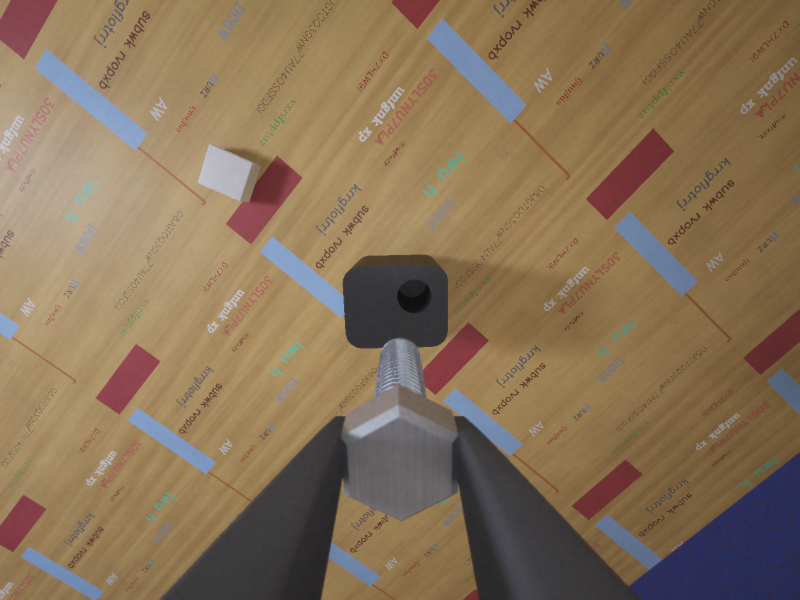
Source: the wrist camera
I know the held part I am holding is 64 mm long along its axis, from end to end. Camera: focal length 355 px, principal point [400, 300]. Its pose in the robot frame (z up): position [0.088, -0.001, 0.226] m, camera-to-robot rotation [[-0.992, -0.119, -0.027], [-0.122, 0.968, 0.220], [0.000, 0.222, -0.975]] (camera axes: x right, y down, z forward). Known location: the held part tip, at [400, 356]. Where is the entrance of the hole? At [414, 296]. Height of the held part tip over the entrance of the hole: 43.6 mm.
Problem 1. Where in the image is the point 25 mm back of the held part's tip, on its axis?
[400, 386]
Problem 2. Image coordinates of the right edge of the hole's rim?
[431, 296]
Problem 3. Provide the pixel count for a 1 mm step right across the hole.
2.0
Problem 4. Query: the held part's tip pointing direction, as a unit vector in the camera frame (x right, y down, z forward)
[0.00, -0.22, 0.98]
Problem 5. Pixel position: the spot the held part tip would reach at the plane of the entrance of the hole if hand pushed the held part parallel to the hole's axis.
[400, 324]
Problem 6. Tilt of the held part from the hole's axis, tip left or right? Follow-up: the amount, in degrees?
0°
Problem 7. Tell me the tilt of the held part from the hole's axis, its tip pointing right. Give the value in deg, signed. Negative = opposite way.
0
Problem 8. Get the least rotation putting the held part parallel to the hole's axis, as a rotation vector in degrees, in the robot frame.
[0, 0, 0]
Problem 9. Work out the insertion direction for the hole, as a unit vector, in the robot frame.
[0.00, 0.00, -1.00]
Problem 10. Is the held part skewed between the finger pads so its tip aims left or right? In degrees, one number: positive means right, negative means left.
0
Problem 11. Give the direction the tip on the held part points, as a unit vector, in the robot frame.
[0.00, 0.00, -1.00]
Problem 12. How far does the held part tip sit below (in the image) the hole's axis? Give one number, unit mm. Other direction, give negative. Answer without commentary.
+14.2
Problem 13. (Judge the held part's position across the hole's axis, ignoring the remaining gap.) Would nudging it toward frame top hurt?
No
